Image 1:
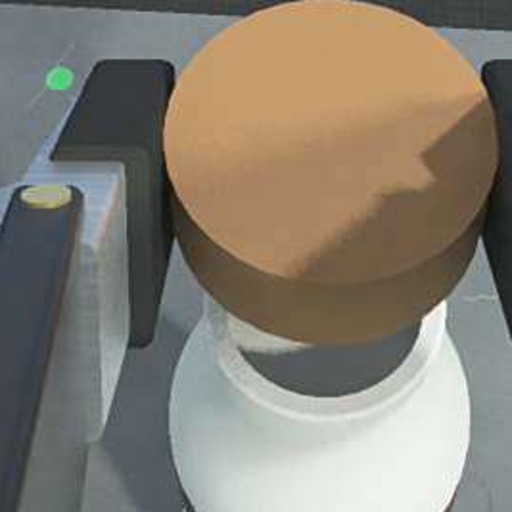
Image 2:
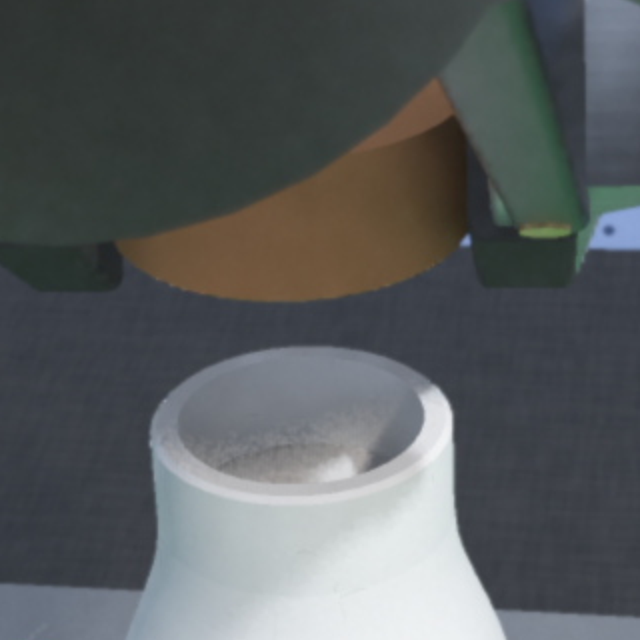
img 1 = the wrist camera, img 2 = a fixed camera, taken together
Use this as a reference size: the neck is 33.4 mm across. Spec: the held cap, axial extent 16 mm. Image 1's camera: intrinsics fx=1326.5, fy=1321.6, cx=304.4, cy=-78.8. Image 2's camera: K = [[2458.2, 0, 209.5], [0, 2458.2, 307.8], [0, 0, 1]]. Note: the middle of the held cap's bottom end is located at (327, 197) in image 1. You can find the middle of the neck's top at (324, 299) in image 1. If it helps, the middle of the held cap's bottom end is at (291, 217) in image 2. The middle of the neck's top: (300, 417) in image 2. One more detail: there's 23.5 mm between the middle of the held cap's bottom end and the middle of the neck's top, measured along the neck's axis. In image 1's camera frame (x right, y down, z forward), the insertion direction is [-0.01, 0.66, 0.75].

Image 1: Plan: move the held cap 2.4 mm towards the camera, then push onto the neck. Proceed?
Yes. It's already straight, so go ahead.
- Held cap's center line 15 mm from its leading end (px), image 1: (331, 132)
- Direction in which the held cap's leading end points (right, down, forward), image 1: [-0.02, 0.66, 0.75]
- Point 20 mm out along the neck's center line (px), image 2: (292, 256)
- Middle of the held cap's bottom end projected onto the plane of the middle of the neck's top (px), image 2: (301, 406)
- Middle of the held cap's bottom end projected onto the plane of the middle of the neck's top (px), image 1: (323, 283)
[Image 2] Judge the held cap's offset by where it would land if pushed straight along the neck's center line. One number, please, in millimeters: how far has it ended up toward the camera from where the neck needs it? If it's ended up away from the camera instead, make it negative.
-2.4 mm
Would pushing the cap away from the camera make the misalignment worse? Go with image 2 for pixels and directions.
Yes
